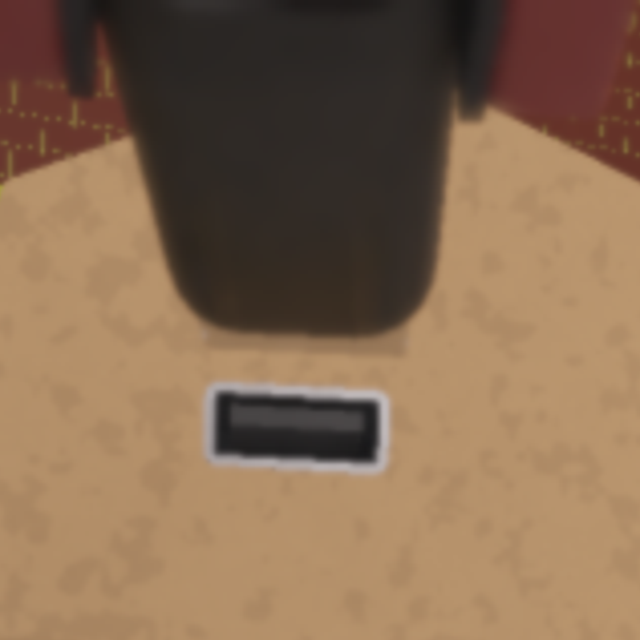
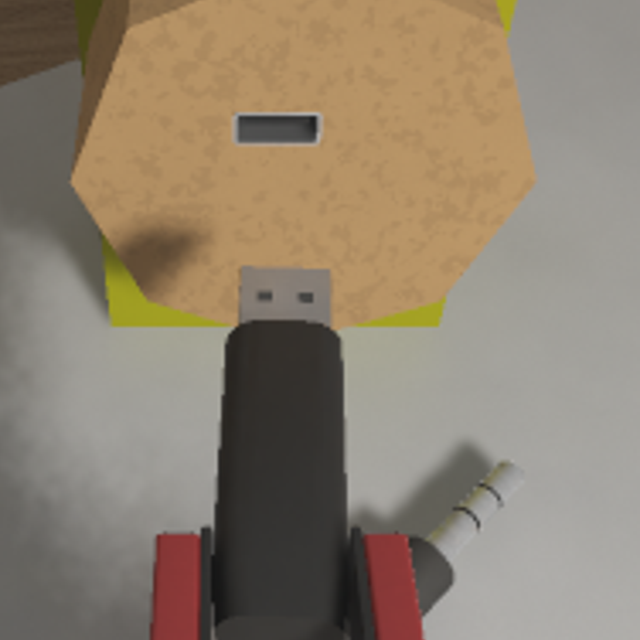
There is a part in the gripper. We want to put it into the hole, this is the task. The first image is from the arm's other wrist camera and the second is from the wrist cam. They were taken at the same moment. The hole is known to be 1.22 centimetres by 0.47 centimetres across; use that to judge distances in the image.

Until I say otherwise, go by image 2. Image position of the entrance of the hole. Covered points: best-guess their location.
(277, 128)
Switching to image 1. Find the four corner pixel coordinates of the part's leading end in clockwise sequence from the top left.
(207, 272), (410, 281), (407, 358), (205, 349)
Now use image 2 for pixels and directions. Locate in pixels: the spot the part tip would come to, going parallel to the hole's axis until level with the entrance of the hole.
(276, 133)
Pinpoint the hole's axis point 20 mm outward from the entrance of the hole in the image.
(282, 215)
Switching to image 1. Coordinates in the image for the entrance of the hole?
(296, 428)
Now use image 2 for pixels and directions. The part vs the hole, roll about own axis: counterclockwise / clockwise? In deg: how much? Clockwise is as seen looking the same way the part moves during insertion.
0 degrees
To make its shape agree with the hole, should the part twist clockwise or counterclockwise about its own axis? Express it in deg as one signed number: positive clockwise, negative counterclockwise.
0
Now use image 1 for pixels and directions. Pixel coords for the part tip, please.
(307, 315)
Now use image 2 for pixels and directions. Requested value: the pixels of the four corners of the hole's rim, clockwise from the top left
(236, 115), (318, 115), (316, 142), (236, 142)
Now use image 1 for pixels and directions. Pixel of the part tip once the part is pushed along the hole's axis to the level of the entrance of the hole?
(295, 440)
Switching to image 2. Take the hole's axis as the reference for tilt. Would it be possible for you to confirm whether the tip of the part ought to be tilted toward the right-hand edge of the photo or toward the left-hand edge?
It ought to be tilted toward the left-hand edge.
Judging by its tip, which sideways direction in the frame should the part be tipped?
Left
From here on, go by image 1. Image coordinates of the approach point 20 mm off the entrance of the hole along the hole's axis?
(303, 353)
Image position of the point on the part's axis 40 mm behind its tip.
(285, 38)
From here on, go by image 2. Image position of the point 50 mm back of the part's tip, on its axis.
(279, 610)
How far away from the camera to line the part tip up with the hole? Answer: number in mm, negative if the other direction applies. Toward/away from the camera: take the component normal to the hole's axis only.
-0.9
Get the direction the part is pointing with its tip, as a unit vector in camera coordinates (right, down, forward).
[0.05, -0.79, 0.61]
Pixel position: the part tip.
(284, 278)
